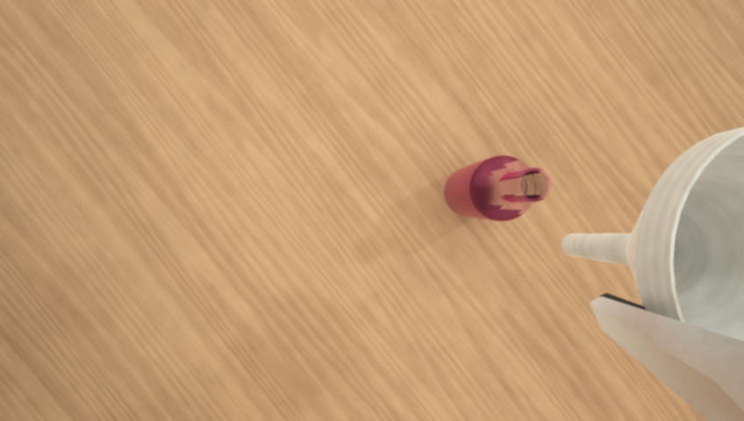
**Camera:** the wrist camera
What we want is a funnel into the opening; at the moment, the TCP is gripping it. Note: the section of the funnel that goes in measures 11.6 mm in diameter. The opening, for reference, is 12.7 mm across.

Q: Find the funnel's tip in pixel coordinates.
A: (571, 244)
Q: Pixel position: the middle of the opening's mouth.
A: (534, 184)
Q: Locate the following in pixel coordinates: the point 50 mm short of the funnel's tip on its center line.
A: (664, 252)
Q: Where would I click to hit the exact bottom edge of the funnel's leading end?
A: (571, 255)
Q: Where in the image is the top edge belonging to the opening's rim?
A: (535, 170)
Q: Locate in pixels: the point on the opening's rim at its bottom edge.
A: (533, 199)
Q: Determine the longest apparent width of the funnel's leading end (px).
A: 22 px
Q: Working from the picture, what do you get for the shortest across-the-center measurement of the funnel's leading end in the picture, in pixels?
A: 20 px
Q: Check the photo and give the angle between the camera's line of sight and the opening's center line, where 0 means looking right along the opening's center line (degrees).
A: 22°
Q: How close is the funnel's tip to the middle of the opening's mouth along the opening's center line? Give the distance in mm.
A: 9 mm
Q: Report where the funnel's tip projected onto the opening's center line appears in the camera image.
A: (542, 184)
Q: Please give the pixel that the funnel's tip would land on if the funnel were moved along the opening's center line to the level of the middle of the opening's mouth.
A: (562, 243)
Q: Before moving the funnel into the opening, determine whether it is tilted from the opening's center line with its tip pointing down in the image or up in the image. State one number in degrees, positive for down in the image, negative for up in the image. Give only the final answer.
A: 3
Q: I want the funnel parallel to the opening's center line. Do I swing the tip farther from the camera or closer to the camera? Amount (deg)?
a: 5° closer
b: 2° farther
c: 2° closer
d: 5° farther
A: d
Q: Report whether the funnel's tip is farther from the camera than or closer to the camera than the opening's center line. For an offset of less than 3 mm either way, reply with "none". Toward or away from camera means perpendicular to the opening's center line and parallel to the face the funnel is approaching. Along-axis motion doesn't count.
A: farther
